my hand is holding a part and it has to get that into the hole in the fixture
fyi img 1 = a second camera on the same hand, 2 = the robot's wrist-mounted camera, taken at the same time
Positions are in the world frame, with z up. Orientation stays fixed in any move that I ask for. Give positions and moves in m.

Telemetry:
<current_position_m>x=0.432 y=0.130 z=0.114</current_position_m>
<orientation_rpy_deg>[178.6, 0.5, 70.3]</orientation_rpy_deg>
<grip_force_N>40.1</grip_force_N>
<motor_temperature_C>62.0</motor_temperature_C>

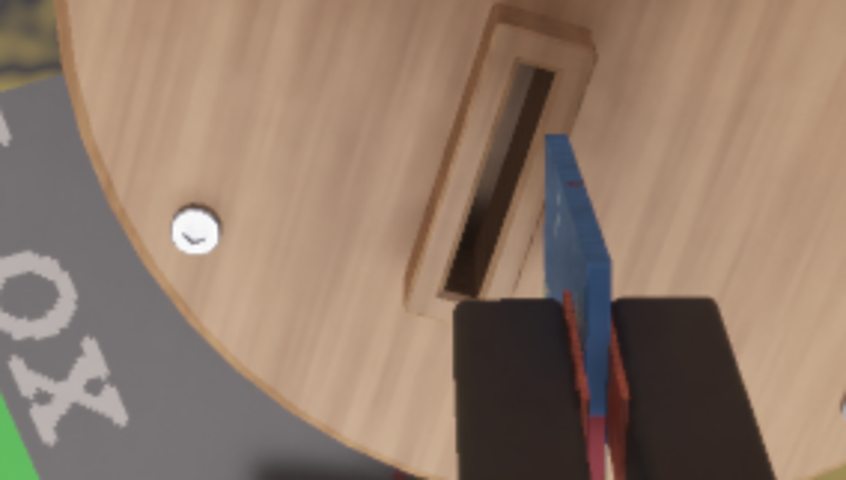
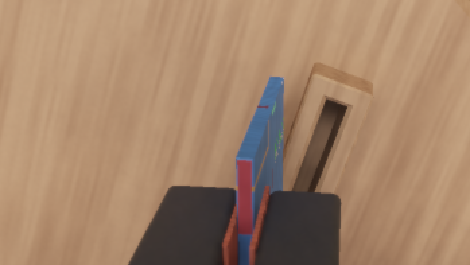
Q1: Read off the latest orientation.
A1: [178.6, 0.5, 70.3]
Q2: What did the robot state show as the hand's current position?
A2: x=0.432 y=0.130 z=0.114
